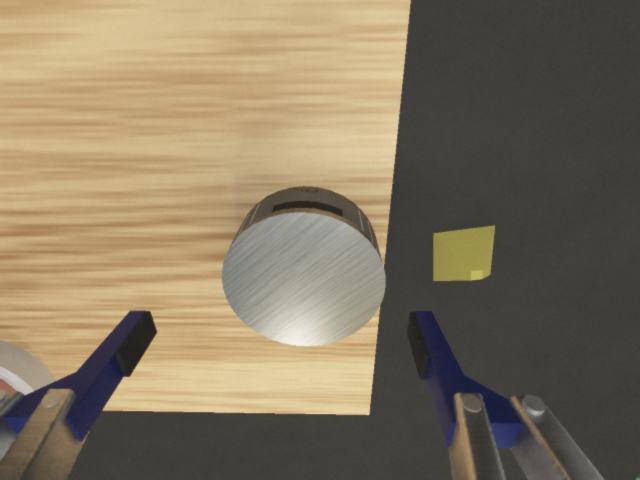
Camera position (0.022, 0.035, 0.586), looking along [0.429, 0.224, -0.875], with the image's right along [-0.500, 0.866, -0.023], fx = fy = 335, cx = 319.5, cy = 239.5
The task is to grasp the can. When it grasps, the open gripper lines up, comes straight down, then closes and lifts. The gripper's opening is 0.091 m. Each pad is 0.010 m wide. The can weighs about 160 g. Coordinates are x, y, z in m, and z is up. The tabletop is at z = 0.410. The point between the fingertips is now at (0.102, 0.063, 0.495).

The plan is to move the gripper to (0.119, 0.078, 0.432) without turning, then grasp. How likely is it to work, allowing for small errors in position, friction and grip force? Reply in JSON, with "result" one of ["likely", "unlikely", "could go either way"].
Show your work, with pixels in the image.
Open fingertips: (224, 272) and (388, 272)
Their height above the table: 0.022 m
Way in: clear.
The fingers overlap it by 0.013 m from their tips.
Width at the pads: 0.084 m
Once gripped, the pads press on it head-on.
Weight: about 160 g
Center of mass: (305, 268), 0.001 m horizontally from the middle of where it's gripped
The pads can hold that.
Answer: {"result": "likely"}

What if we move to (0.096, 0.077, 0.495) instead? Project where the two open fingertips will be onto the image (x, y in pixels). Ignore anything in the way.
(199, 326) and (452, 327)

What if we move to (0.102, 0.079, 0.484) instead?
(207, 319) and (436, 319)

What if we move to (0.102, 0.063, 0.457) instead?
(193, 264) and (391, 263)

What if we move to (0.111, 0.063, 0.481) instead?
(164, 310) and (387, 311)

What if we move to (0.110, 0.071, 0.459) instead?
(200, 286) and (395, 286)

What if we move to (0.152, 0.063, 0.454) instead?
(162, 328) and (333, 328)
